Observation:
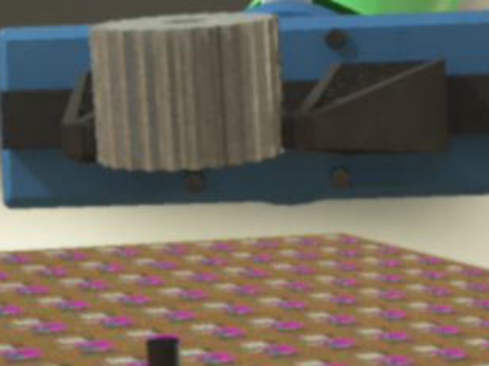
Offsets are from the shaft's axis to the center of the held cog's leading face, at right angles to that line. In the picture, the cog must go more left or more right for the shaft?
More left
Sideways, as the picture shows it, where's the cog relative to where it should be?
Too far right
